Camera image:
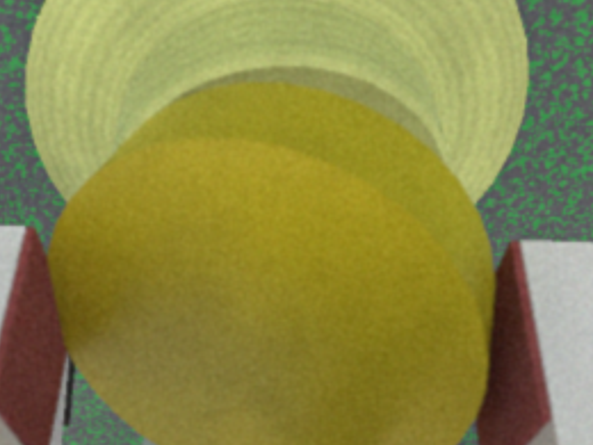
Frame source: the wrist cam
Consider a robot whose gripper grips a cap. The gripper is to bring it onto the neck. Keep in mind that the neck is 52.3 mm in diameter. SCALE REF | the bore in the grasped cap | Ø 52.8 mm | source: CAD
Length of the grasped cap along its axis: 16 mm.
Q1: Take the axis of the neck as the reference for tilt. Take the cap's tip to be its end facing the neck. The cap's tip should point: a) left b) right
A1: a
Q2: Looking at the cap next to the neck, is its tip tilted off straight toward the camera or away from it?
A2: Its tip is tilted off away from the camera.
